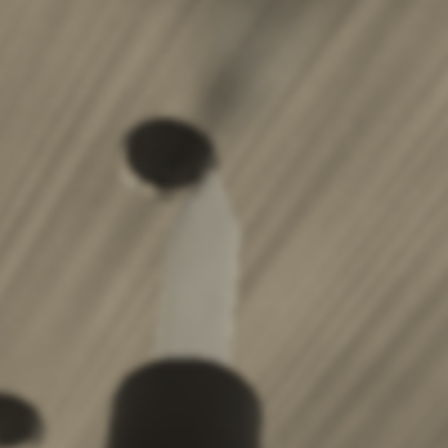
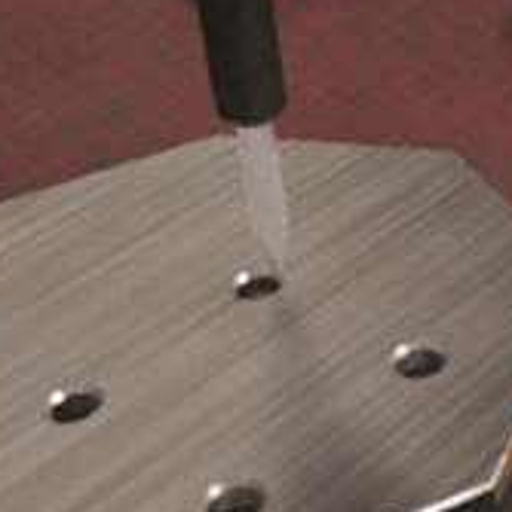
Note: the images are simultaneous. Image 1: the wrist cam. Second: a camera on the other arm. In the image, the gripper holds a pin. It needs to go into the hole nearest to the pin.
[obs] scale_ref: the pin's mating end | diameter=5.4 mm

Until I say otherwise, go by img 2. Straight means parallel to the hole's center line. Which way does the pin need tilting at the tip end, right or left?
Right

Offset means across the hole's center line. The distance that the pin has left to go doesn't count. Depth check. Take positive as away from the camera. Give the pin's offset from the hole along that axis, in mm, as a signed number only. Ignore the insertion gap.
-1.3

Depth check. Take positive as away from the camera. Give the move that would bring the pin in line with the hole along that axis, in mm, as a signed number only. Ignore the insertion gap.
+1.3

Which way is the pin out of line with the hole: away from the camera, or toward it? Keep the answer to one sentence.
It is out of line toward the camera.

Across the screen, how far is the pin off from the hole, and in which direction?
3.7 mm to the right

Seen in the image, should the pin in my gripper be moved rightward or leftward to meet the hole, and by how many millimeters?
Leftward, 3.7 mm

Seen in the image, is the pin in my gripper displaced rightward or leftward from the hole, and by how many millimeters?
Rightward, 3.7 mm
